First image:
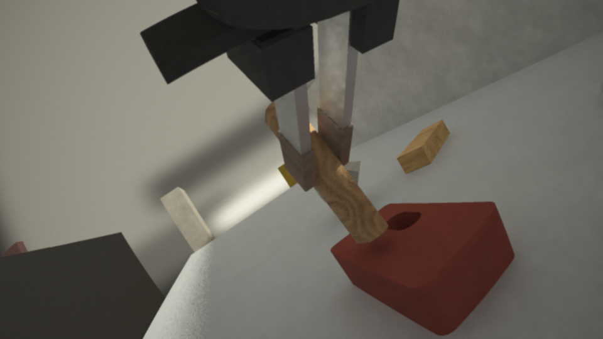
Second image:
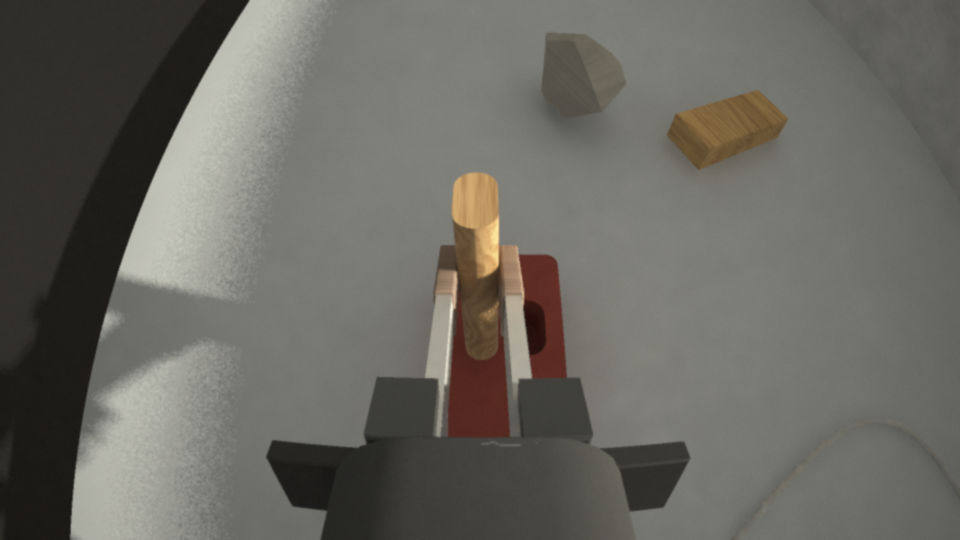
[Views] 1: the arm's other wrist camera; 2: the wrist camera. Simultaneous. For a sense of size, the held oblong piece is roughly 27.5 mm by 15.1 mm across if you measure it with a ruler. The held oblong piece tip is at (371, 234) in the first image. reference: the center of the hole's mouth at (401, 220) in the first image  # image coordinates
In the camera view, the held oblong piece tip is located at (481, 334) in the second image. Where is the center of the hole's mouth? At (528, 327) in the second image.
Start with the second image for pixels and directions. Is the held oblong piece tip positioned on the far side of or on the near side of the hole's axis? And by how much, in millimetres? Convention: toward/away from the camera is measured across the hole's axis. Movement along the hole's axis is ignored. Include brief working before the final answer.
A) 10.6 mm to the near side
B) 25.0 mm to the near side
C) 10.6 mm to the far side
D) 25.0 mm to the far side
The second image: tip at (481, 334), hole at (528, 327)
The first image: tip at (371, 234), hole at (401, 220)
Let g be the gap along the axis, d the offset away from the second image's camera, and s the offset to the right in the second image
s ≈ -21.7 mm
In the second image it looks -8.7 mm out along the axis: 0.4 g + 0.91 d + 0.11 s = -8.7
In the first image it looks 1.8 mm out along the axis: 0.93 g + 0.34 d + 0.11 s = 1.8
Solving: g = 8.4 mm, d = -10.6 mm
=> A
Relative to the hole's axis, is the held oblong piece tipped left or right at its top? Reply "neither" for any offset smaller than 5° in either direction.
neither
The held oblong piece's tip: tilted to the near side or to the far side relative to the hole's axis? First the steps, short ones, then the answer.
If it were straight, the held oblong piece would be seen about 22° from end-on
It's seen about 31° from end-on
Its top leans 31 - 22 = 9° to the far side, so its tip points to the near side
=> Near side
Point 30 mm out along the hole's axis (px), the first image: (376, 178)
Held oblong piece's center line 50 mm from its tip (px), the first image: (315, 160)
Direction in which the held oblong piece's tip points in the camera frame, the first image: [0.60, 0.79, -0.10]
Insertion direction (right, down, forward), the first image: [0.55, 0.84, 0.04]
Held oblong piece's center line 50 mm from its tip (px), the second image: (478, 267)
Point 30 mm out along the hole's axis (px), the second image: (534, 300)
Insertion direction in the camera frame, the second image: [-0.01, 0.50, 0.87]
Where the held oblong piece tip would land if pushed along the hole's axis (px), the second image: (481, 340)
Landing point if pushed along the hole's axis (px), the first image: (379, 246)
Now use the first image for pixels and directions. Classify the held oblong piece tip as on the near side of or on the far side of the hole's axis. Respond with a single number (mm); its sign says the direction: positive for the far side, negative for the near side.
-15.8
